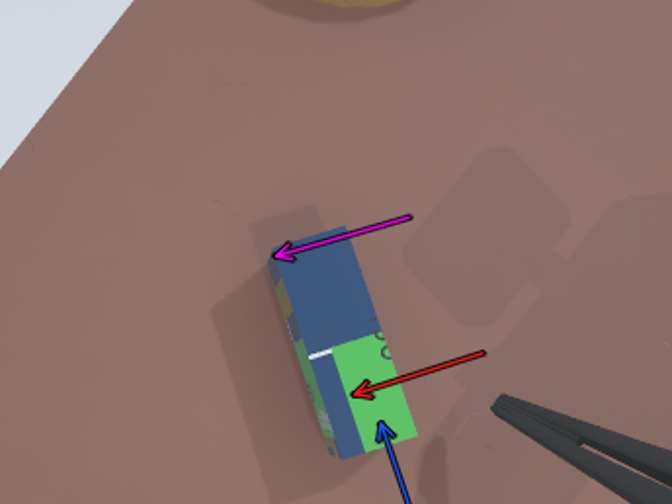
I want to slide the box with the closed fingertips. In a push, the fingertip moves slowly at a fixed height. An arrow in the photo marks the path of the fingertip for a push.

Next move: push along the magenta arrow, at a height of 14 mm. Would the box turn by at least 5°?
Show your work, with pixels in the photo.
The push goes from (409, 217) to (276, 256).
In the photo, it goes mostly left.
The center of mass is at (337, 343).
The push's line passes above the center of mass.
Pushing left, above the center of mass, turns it counterclockwise.
Answer: Yes
